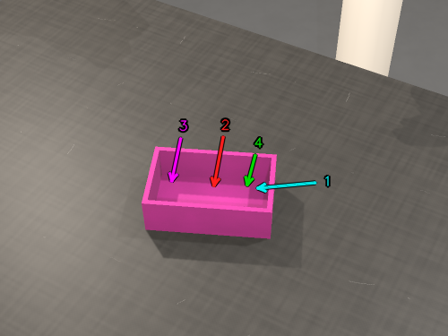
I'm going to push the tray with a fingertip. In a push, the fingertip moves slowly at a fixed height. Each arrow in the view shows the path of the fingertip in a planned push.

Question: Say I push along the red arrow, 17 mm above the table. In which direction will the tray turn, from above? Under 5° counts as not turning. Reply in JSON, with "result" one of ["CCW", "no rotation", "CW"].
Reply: {"result": "no rotation"}
